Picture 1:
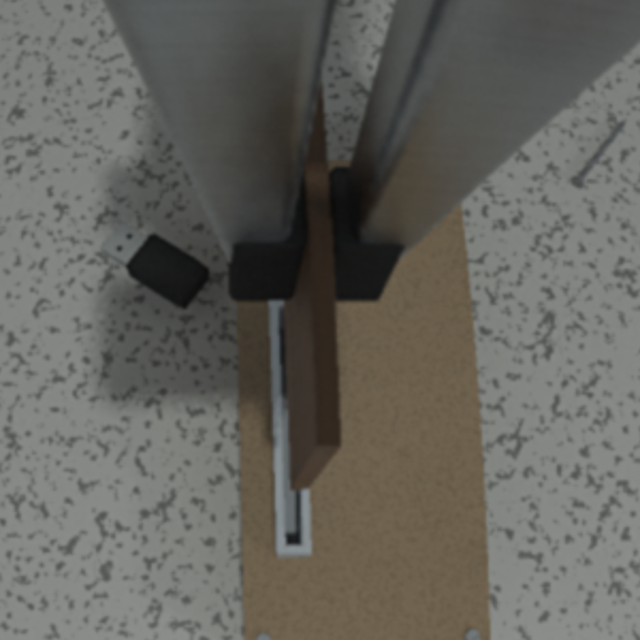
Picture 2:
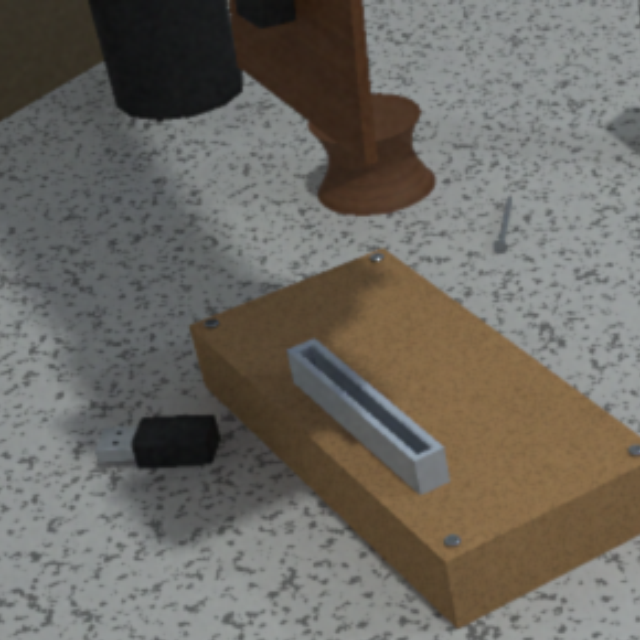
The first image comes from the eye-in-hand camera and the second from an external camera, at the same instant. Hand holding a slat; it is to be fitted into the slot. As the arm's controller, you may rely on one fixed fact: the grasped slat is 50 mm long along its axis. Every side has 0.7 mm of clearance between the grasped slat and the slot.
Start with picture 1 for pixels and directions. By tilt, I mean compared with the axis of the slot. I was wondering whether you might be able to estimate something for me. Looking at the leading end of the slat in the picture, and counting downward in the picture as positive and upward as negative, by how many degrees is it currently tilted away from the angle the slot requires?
-3°

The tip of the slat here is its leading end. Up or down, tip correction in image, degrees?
Down 3°

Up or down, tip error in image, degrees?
Up 3°

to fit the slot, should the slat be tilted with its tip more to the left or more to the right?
right
